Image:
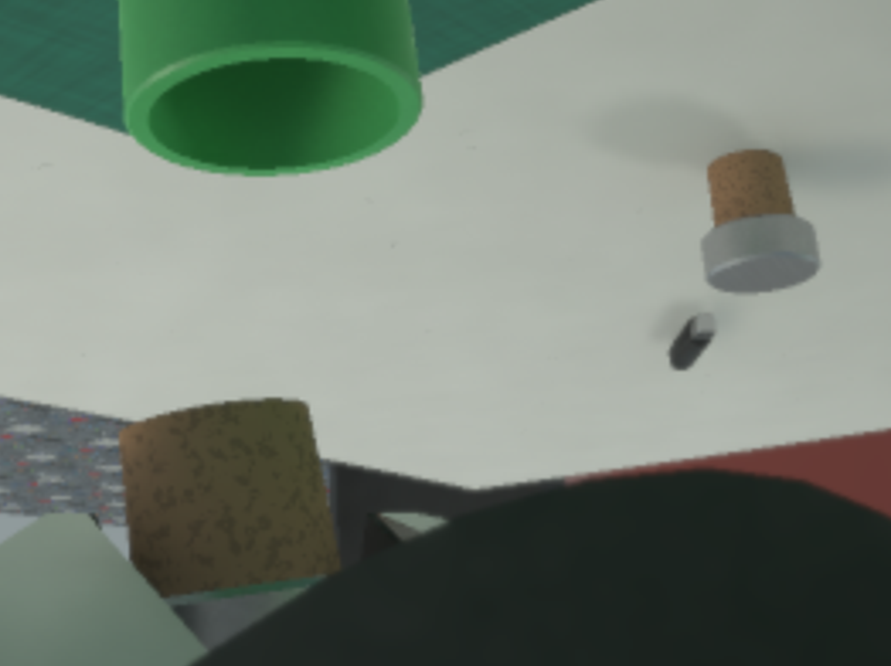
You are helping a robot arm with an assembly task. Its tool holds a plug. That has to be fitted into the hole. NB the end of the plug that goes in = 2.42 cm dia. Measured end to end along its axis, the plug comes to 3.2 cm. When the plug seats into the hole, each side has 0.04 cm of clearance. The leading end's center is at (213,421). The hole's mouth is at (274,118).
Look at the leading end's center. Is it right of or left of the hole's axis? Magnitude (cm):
left, 0.84 cm
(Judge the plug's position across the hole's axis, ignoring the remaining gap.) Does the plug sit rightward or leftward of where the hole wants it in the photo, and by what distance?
Leftward, 8.4 mm
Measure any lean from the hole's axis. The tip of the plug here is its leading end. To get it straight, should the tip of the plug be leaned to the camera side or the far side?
Lean it 2.1° to the far side.
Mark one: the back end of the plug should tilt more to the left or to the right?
left
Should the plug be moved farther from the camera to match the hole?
No
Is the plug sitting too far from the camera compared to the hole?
Yes
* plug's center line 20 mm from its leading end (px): (238,590)
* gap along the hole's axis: 2.34 cm
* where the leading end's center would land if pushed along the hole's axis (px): (206,235)
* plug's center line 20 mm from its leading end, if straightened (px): (216,591)
